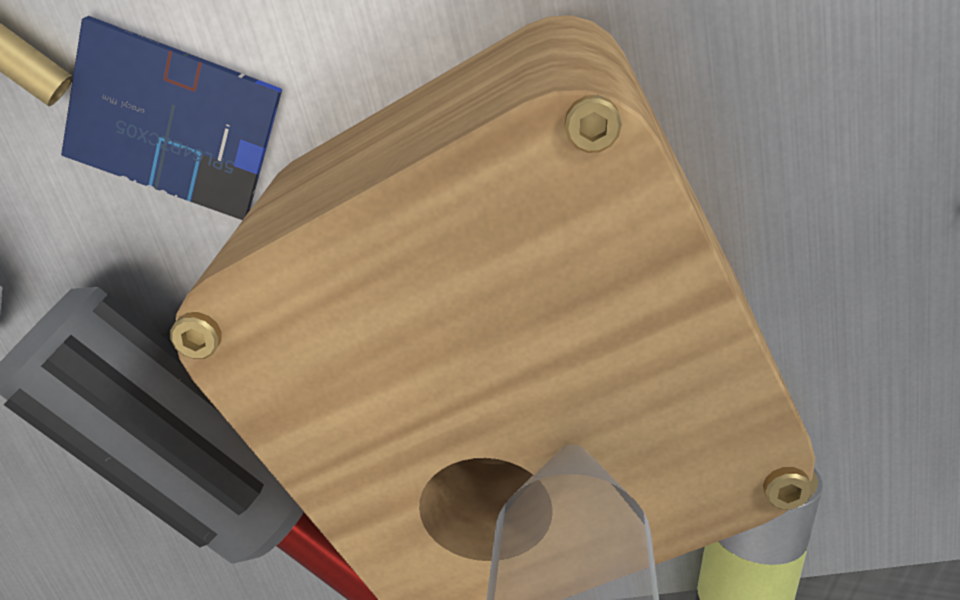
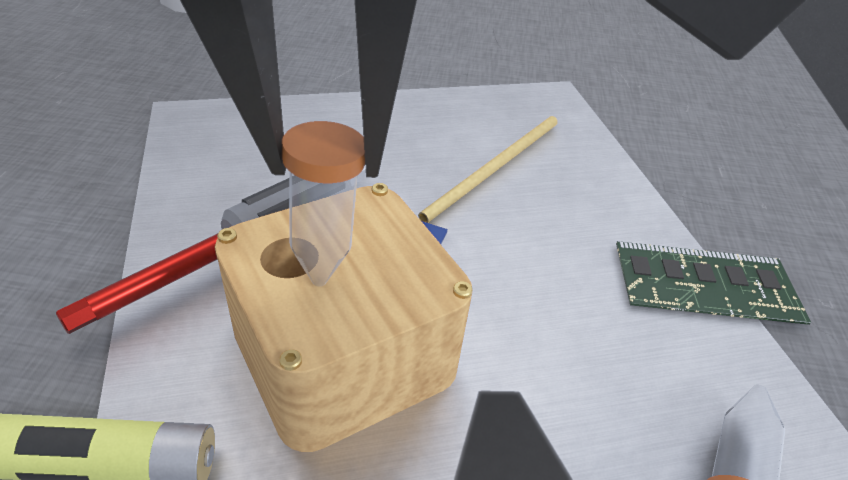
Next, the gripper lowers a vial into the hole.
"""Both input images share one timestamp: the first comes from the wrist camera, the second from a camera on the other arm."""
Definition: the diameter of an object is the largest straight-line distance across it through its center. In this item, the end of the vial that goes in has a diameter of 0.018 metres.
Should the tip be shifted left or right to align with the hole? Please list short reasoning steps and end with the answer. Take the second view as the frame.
Tip at (319, 281), hole at (289, 257)
Gap along the axis ≈ 1.8 mm
Pushed straight in, it lands at (319, 285)
Its miss has a component of 27.4 px right
Scale that way ≈ 3.18 px/mm
Offset = 27.4 / 3.18 = 8.6 mm
Answer: left

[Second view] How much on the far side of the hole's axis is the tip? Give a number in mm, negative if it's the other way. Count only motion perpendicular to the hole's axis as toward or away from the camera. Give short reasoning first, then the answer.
The second view: tip at (319, 281), hole at (289, 257)
The first view: tip at (572, 459), hole at (485, 511)
Let g be the gap along the axis, d the offset away from the second view's camera, and s the offset to the right in the second view
s ≈ 8.6 mm
In the second view it looks -8.4 mm out along the axis: 0.71 g + 0.7 d - 0.02 s = -8.4
In the first view it looks 11.0 mm across the axis (right is positive): -0.97 d - 0.24 s = 11.0
Solving: g = 1.7 mm, d = -13.5 mm
Answer: -13.5

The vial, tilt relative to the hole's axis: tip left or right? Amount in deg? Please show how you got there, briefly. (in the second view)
Tip at (319, 281)
50 mm back along its center line: (325, 144)
If it were straight, that would be at (311, 148)
The difference has a component of 14.2 px right
At about 3.93 px/mm, that's 14.2 / 3.93 = 3.6 mm
Its rear end leans asin(3.6 / 50) = 4° that way, so its tip points left
Answer: 4° left

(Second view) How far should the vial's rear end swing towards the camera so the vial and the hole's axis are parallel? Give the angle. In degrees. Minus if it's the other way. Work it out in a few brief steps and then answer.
Tip at (319, 281)
50 mm back along its center line: (325, 144)
If it were straight, that would be at (311, 148)
The difference has a component of 3.6 px away from the camera
At about 2.25 px/mm, that's 3.6 / 2.25 = 1.6 mm
Its rear end leans asin(1.6 / 50) = 2° that way, so its tip points towards the camera
Answer: +2

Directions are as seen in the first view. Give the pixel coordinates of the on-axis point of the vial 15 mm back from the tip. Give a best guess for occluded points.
(572, 532)

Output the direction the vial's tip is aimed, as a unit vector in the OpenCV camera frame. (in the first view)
[0.10, -0.41, 0.91]

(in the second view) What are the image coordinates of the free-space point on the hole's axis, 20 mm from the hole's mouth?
(284, 210)

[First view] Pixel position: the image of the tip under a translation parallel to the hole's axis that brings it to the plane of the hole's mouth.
(572, 450)

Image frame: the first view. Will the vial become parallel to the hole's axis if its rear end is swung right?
yes

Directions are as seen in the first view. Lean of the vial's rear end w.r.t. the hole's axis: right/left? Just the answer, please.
left
